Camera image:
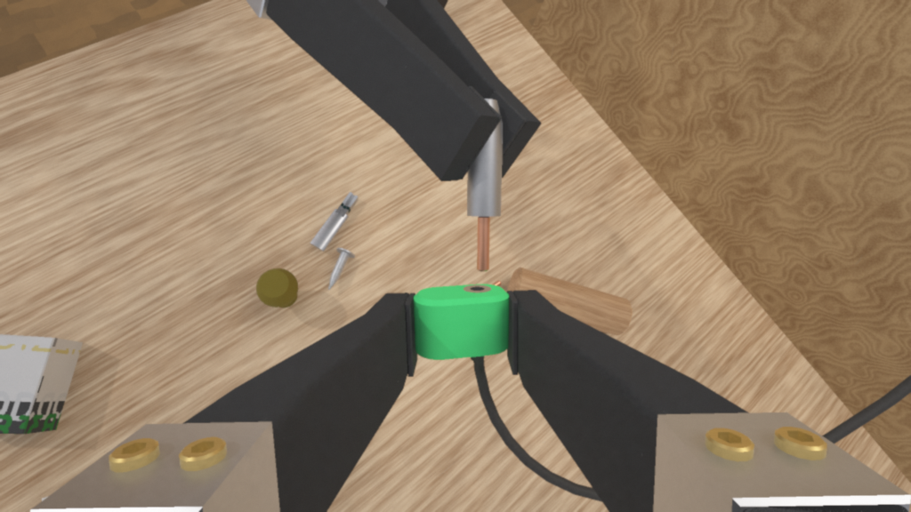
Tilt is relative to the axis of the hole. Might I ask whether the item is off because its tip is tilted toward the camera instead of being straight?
Yes
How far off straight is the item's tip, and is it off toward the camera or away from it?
4°, toward the camera
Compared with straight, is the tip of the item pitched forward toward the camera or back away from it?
The tip is pitched forward toward the camera.
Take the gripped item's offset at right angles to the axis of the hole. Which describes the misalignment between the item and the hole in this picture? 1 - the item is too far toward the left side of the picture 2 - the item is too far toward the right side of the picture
2
